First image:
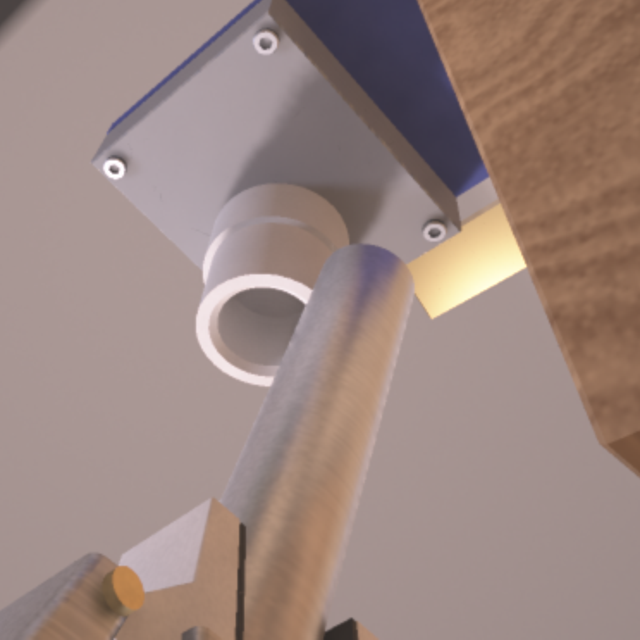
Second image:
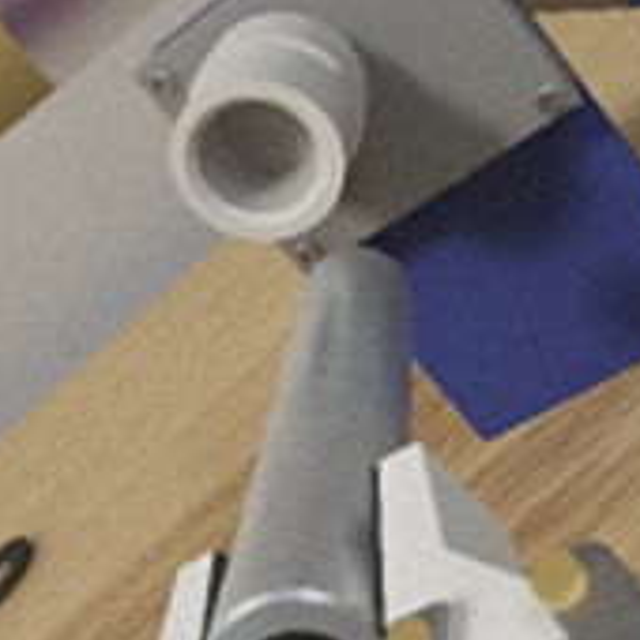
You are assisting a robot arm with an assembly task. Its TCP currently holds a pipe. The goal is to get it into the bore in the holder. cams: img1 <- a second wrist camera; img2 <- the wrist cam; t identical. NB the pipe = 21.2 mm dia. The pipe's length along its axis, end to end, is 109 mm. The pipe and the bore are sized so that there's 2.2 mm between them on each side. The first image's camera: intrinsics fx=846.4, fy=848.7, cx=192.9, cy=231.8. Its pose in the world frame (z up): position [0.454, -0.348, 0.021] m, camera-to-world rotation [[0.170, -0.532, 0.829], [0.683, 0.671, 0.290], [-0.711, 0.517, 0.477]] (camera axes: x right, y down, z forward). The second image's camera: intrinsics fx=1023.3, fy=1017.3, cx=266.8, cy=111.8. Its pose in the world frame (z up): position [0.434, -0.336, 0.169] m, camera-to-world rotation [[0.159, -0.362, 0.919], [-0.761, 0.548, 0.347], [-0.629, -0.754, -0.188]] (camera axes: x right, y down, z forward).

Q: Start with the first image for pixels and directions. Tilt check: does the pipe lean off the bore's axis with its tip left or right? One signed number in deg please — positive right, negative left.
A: 11
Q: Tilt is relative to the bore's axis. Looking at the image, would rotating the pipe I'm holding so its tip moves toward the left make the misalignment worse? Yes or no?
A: No
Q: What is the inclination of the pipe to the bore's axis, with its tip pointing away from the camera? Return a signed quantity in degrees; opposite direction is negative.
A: 1
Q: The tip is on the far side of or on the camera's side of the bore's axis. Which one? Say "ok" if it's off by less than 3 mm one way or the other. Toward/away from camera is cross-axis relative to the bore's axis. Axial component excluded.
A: camera's side
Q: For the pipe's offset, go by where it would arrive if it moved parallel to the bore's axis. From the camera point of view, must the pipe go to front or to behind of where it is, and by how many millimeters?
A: To behind, 23.9 mm
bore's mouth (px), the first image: (265, 332)
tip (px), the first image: (366, 283)
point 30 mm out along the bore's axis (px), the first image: (252, 417)
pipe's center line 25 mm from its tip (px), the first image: (343, 351)
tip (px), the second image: (358, 296)
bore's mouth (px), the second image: (255, 162)
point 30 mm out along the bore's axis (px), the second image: (227, 231)
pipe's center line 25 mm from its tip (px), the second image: (351, 345)
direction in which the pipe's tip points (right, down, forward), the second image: [0.13, -0.18, 0.97]
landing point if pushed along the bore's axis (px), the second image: (361, 274)
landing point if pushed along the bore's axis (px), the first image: (366, 262)
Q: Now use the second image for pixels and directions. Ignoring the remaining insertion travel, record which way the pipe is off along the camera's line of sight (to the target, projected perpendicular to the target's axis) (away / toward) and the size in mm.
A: Away, 19.0 mm
